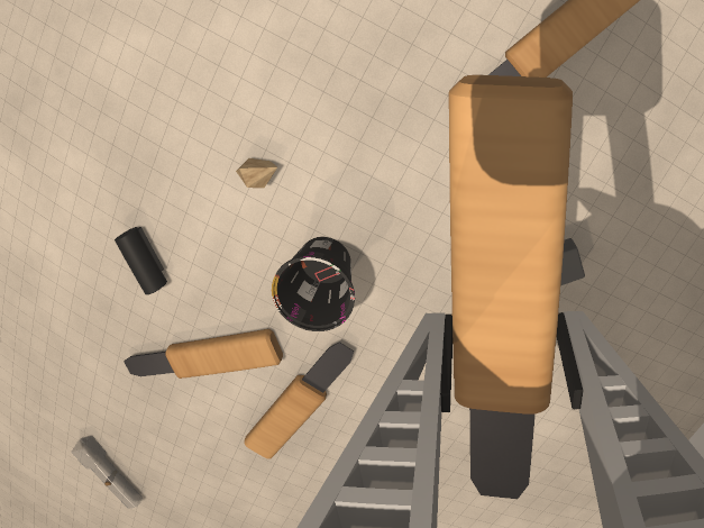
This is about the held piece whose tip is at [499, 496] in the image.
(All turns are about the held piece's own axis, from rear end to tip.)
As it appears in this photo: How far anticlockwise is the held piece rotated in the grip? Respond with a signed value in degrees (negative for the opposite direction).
-10
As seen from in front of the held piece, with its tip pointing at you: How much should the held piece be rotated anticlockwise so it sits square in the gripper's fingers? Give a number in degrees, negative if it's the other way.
-10
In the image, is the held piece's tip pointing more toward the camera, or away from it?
away
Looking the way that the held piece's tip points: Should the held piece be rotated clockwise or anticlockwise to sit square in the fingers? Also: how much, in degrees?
anticlockwise, 10°
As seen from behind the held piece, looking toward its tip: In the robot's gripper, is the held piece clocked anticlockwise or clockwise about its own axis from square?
clockwise
